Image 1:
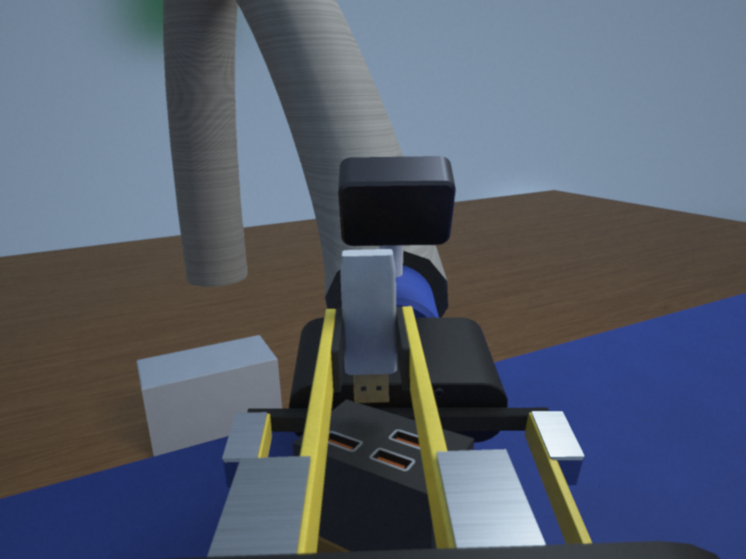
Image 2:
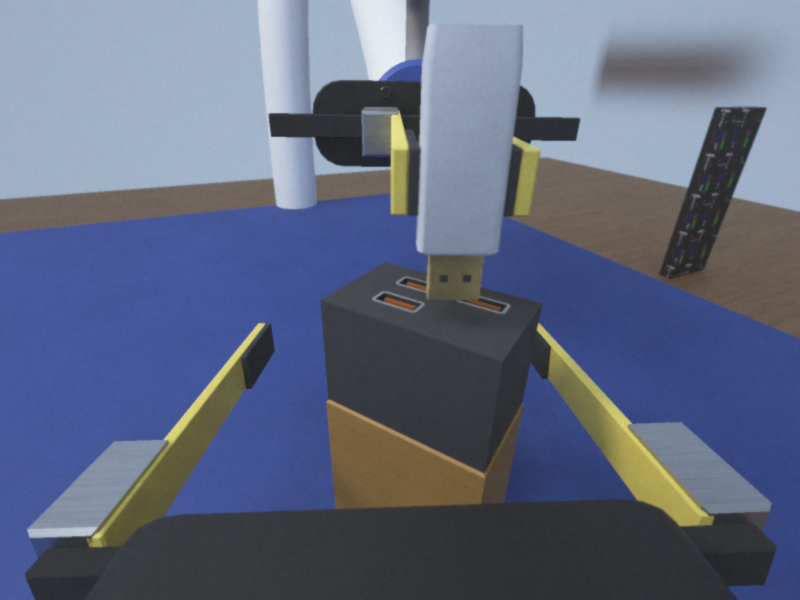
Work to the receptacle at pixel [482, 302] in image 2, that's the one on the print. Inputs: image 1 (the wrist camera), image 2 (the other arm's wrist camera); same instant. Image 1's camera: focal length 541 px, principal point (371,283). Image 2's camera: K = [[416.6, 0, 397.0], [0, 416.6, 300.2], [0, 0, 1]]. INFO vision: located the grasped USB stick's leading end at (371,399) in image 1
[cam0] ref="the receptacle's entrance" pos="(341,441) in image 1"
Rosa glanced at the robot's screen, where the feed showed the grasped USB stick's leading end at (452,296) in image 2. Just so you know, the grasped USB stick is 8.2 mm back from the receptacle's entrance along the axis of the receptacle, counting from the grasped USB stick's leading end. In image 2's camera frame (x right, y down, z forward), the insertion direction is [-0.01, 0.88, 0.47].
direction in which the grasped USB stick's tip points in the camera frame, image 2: [-0.01, 0.89, 0.47]
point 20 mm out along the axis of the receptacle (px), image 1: (338,388)

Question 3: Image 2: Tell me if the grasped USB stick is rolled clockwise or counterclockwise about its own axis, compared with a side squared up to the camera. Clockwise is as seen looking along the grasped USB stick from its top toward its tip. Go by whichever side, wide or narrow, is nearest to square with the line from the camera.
counterclockwise
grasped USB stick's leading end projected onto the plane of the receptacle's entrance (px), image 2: (449,326)
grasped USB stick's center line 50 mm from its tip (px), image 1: (367,263)
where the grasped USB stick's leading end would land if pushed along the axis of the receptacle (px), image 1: (372,419)
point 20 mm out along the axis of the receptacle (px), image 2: (491,232)

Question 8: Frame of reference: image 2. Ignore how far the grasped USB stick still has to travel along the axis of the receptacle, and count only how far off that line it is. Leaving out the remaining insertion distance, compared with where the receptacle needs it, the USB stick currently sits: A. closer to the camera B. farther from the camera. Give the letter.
A

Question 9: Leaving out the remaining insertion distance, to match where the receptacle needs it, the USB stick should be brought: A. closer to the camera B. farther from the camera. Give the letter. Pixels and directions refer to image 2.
B
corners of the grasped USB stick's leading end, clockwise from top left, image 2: (426,292), (475,292), (479,301), (427,300)

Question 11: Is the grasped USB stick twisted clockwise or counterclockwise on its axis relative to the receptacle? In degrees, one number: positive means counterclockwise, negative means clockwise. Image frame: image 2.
33

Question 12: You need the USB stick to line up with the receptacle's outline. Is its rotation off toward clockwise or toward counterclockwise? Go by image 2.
It's off toward counterclockwise.
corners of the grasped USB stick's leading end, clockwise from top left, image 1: (354,396), (388,395), (388,402), (354,403)
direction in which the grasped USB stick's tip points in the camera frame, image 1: [0.02, 0.95, 0.32]

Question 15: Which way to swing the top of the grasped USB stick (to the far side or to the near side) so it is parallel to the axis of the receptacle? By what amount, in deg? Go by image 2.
0 degrees
